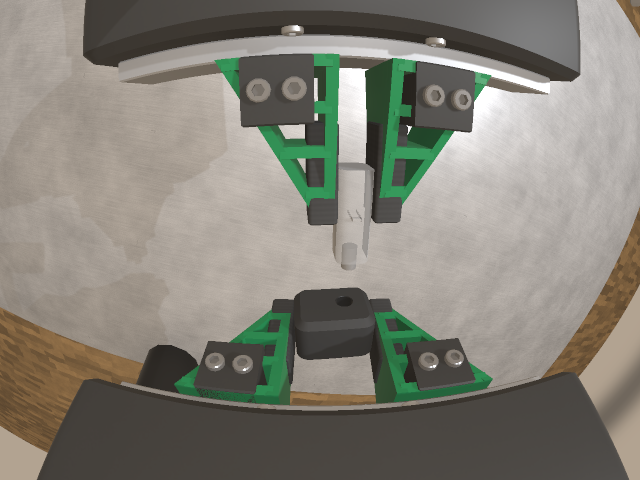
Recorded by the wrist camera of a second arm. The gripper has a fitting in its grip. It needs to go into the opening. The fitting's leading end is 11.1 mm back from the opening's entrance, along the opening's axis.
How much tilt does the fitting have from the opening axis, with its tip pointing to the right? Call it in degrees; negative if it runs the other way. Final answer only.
-1

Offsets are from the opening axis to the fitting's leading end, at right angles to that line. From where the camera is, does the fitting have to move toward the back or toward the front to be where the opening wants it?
front

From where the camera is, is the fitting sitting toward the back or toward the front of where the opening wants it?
back

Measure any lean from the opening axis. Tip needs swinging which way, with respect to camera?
Away from the camera.

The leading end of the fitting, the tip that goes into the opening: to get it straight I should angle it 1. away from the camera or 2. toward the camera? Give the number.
1
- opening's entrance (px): (344, 301)
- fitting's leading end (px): (348, 267)
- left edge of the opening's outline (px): (335, 300)
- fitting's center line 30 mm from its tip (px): (353, 178)
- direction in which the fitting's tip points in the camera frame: [-0.01, 0.91, 0.41]
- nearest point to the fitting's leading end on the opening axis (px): (345, 274)
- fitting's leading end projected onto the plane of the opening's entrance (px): (347, 293)
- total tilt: 2 deg
